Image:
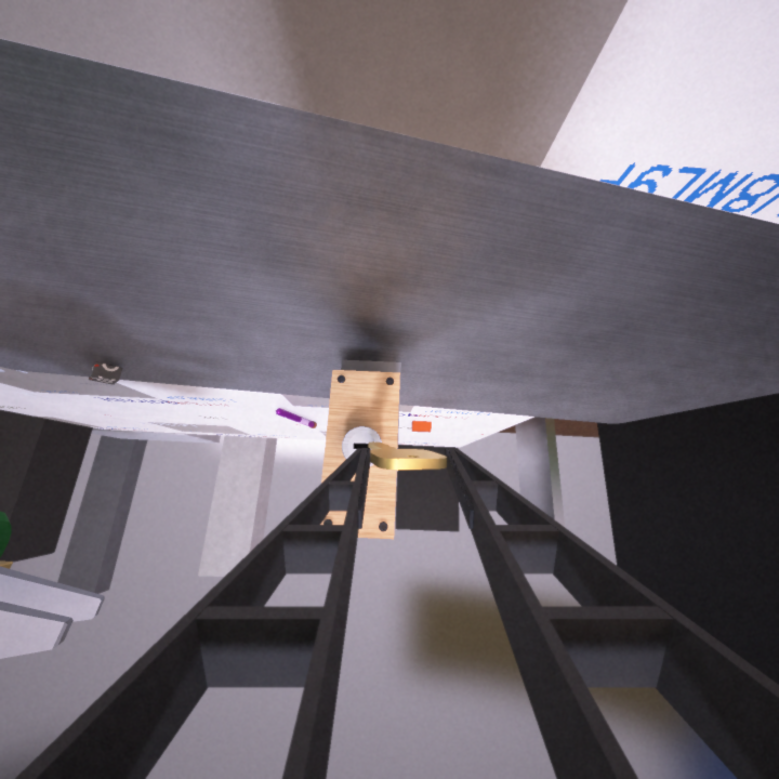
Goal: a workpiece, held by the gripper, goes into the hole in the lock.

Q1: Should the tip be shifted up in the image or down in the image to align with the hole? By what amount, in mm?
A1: Down, 1 mm

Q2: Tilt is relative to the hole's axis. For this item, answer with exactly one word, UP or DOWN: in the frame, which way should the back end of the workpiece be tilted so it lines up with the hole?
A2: UP

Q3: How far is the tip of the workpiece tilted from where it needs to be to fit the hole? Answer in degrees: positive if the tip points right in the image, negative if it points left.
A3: -16°

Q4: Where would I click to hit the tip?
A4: x=374, y=444

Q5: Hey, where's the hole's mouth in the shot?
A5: x=361, y=446

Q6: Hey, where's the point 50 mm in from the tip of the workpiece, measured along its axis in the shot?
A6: x=410, y=460

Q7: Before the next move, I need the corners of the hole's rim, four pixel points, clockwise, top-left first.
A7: x=353, y=442, x=370, y=443, x=370, y=449, x=353, y=448

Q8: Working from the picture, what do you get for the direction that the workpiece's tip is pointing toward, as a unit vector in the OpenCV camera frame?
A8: [-0.29, 0.05, 0.96]

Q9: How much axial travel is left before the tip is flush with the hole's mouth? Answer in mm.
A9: Unclear from nearly end-on: probably 0 to 12 mm. A look from the side would settle it.

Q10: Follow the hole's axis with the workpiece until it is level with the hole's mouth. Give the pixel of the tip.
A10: x=374, y=444

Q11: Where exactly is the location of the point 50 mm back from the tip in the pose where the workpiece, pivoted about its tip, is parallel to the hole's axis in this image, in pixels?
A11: x=369, y=426
